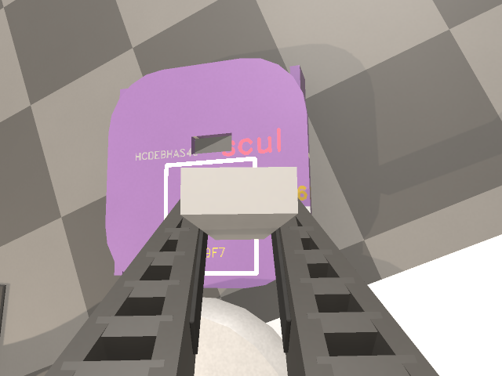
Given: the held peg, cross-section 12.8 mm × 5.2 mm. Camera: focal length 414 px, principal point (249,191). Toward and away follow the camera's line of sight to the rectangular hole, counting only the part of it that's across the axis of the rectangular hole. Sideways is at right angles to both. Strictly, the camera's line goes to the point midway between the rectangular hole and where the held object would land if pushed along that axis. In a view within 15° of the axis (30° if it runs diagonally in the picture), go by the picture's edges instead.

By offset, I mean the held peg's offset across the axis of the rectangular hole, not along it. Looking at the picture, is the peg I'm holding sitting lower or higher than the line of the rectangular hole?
lower

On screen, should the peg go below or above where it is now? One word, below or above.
above

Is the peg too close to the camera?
Yes.

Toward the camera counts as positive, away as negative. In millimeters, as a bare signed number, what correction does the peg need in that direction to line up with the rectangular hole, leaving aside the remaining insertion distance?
-23

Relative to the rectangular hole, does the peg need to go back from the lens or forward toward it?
Back from the lens, 23 mm.

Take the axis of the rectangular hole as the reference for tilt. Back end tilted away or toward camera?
toward

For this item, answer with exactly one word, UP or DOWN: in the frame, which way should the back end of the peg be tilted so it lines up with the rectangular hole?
DOWN
